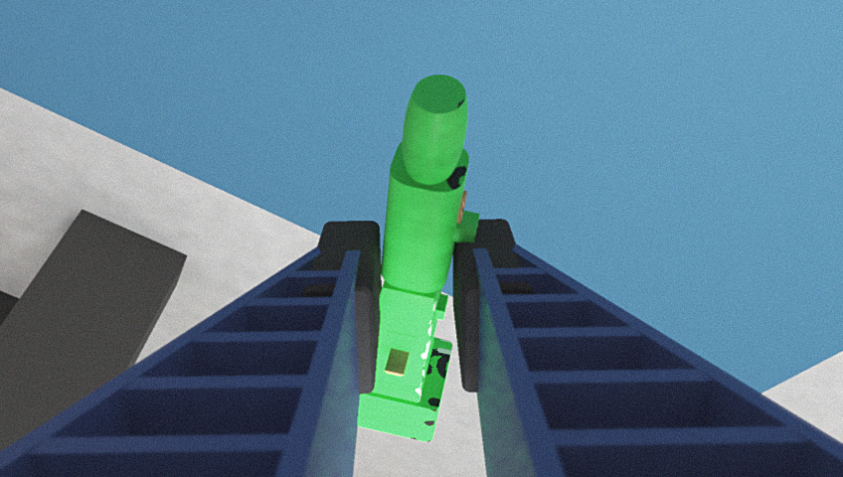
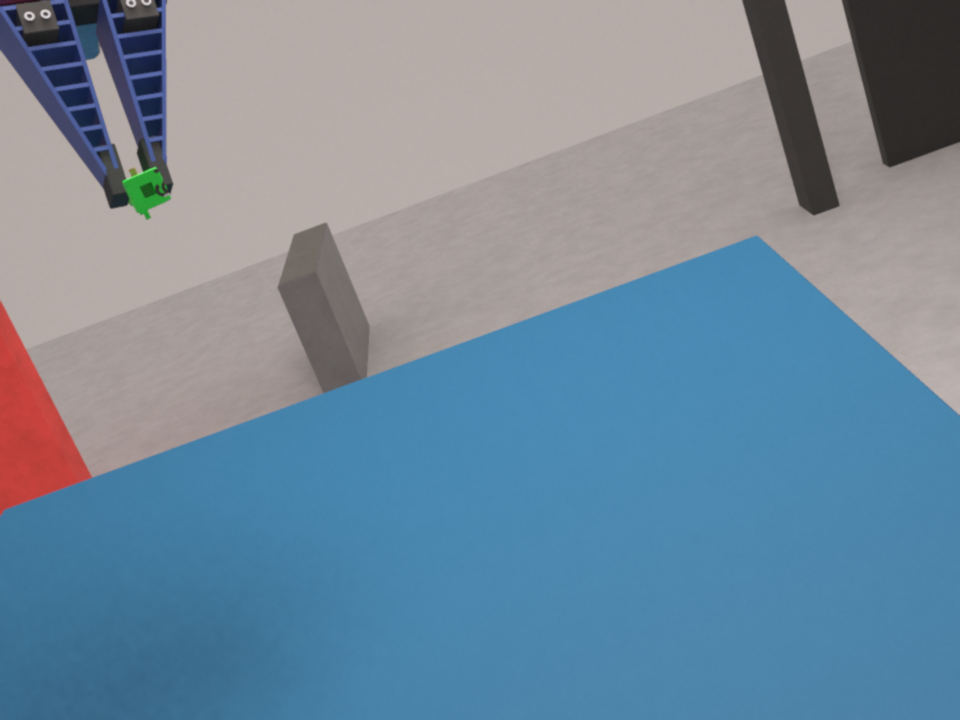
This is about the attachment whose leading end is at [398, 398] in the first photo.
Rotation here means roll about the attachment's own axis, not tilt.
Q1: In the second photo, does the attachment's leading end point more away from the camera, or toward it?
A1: toward

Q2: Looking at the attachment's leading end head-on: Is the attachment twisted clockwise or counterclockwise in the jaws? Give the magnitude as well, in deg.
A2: counterclockwise, 12 deg

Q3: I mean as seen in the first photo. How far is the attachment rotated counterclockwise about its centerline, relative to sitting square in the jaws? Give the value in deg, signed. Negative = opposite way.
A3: -12

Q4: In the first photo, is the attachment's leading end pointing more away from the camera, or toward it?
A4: away
